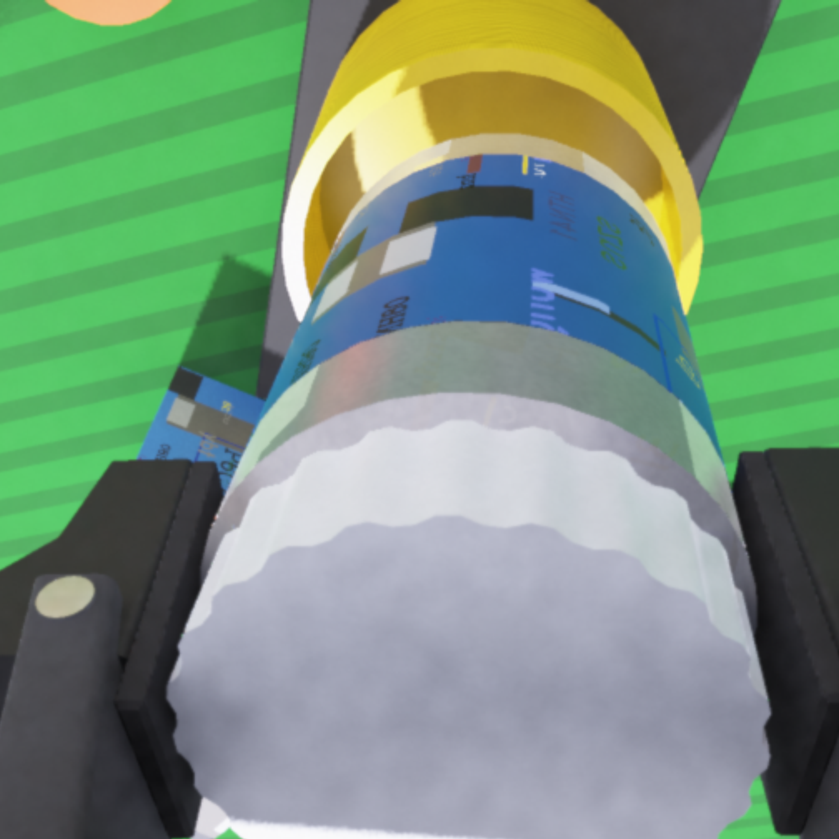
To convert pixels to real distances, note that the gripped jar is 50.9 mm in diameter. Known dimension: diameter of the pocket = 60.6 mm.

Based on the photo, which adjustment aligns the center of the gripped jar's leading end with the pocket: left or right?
Left

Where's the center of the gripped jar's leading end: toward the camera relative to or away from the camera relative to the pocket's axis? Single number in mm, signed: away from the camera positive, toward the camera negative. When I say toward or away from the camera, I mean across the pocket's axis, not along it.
-1

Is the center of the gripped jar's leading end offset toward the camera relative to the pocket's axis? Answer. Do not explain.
Yes

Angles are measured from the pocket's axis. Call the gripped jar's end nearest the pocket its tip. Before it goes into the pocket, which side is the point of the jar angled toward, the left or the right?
It's angled toward the right.

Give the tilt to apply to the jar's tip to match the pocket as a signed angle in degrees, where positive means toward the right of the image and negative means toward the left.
-2.6°

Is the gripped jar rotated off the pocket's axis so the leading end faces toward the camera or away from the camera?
Away

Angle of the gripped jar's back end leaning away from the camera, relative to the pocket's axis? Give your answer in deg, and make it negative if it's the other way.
-3.2
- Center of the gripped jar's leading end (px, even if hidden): (499, 304)
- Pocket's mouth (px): (490, 268)
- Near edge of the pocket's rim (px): (487, 71)
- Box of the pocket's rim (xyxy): [302, 72, 681, 421]
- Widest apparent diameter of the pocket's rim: 380 px
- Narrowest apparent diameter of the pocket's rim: 349 px
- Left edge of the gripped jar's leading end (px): (344, 305)
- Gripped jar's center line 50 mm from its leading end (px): (482, 505)
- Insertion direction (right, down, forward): [0.03, -0.64, 0.77]
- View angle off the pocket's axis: 26.4 deg
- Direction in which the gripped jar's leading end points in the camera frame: [0.08, -0.59, 0.80]
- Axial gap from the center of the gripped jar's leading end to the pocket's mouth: 14 mm
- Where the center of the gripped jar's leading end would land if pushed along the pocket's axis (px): (498, 261)
